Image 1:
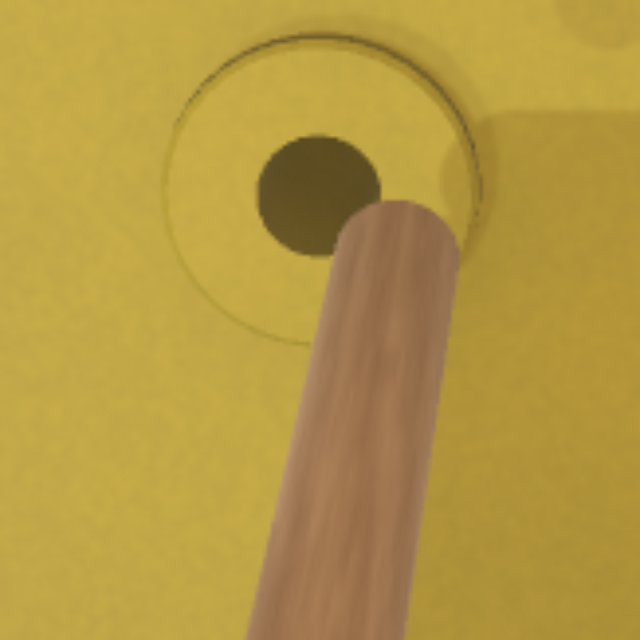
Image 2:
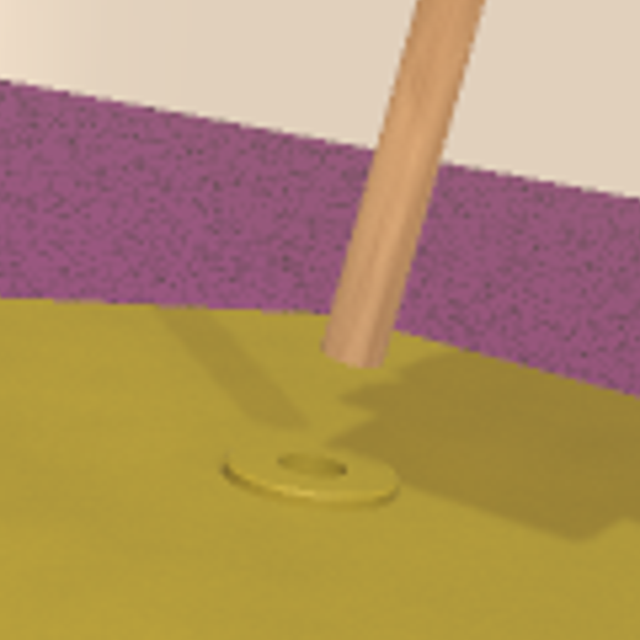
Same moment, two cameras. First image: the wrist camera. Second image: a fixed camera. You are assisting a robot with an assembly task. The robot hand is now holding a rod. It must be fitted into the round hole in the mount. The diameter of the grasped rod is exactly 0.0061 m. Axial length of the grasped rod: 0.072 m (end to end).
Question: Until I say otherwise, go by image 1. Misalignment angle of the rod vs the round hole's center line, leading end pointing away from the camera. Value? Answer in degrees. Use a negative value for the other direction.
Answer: -6
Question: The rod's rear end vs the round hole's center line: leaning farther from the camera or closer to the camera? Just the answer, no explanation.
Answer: farther
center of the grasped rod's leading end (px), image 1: (397, 257)
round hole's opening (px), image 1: (319, 196)
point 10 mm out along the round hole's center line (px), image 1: (300, 256)
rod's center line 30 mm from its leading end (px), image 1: (339, 566)
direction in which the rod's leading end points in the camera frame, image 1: [0.02, -0.24, 0.97]
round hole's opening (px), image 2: (312, 465)
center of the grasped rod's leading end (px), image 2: (352, 354)
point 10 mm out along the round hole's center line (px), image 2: (330, 362)
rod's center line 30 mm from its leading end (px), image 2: (435, 56)
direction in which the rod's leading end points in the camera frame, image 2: [-0.28, 0.95, 0.16]
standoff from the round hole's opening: 9.9 mm
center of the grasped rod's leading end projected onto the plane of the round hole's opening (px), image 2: (335, 454)
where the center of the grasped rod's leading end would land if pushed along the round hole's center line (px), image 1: (410, 198)
